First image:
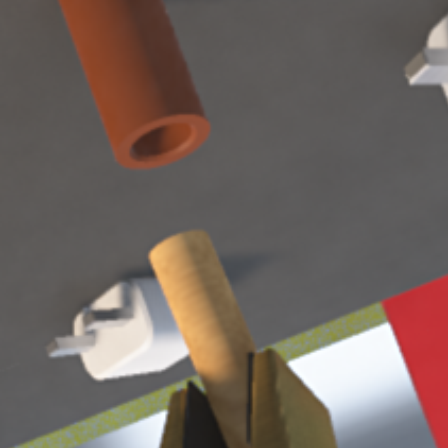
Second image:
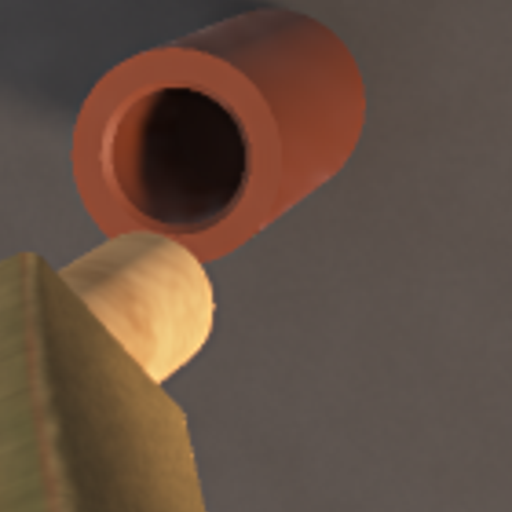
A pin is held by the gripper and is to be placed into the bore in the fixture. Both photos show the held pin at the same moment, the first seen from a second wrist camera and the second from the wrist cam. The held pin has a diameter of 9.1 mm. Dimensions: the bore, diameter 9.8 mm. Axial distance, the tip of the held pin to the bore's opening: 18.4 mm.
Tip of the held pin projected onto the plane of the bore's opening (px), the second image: (218, 247)
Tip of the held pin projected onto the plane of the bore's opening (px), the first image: (137, 132)
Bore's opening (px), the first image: (163, 143)
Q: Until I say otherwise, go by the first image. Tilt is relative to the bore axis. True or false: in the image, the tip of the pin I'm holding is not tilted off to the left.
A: False
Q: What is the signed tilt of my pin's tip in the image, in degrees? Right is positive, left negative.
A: -3°
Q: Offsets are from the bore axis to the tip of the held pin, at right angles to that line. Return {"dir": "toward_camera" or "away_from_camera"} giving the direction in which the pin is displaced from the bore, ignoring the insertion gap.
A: {"dir": "toward_camera"}
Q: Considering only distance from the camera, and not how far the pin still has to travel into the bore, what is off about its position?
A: It is too close to the camera
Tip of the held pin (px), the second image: (144, 302)
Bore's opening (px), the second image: (175, 158)
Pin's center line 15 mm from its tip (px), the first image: (218, 339)
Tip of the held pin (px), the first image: (178, 246)
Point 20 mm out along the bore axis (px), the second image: (88, 207)
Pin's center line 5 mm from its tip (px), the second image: (118, 321)
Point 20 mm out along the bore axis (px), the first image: (206, 261)
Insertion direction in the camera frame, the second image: [0.34, -0.28, 0.90]
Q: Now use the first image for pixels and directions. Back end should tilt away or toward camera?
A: away
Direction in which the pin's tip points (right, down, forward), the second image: [0.38, -0.30, 0.87]
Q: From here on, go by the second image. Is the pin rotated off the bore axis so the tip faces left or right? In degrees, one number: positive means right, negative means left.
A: 3
